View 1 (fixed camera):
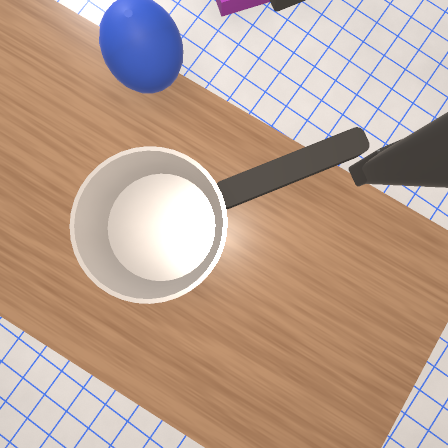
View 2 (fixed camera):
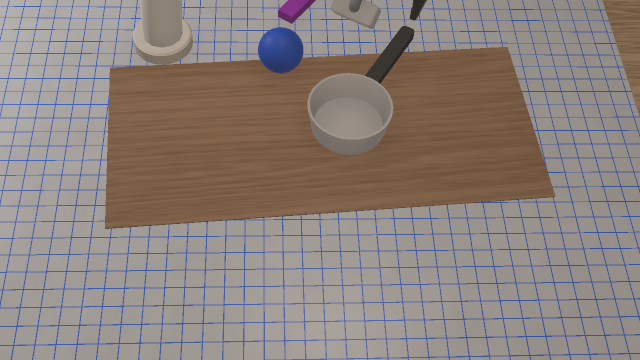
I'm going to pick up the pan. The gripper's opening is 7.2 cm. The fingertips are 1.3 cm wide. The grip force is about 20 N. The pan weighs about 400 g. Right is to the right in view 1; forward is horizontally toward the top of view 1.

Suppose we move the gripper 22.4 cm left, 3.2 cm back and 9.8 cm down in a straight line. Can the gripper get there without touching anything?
Yes
